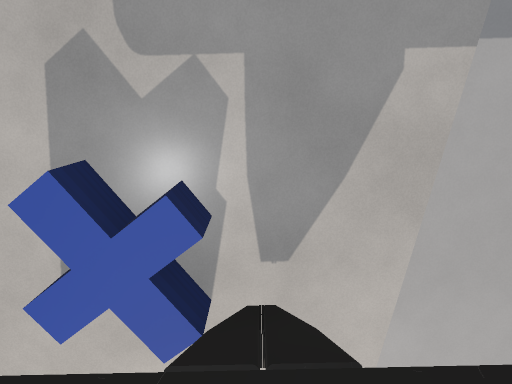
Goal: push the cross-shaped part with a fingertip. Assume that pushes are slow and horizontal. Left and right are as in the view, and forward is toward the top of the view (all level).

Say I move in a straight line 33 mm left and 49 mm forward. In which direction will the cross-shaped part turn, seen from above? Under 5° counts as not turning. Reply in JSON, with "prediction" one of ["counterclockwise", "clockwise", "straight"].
{"prediction": "counterclockwise"}

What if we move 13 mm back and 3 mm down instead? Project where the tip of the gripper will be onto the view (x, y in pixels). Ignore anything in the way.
(261, 344)

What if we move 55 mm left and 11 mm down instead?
(138, 306)
